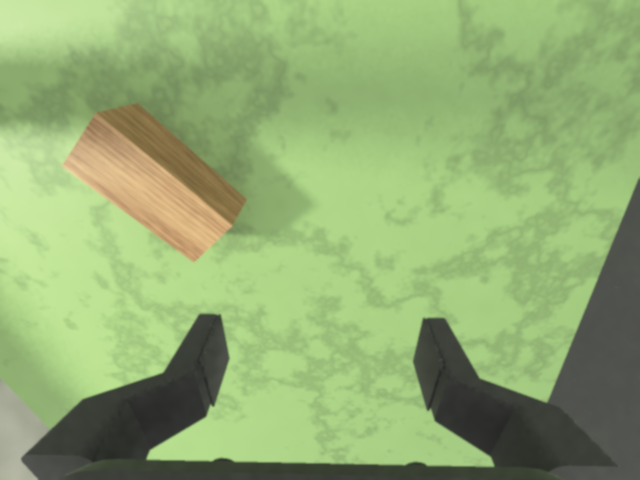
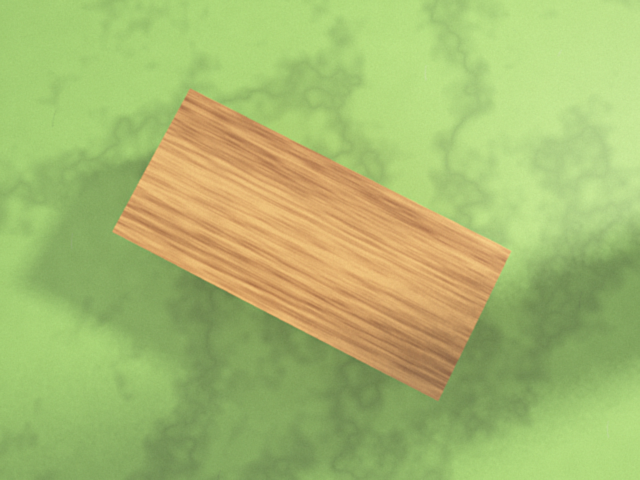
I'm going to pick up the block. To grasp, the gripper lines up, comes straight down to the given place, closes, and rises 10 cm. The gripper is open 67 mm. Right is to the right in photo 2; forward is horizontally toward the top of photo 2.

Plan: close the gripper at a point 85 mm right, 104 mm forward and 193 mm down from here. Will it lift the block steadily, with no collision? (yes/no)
no
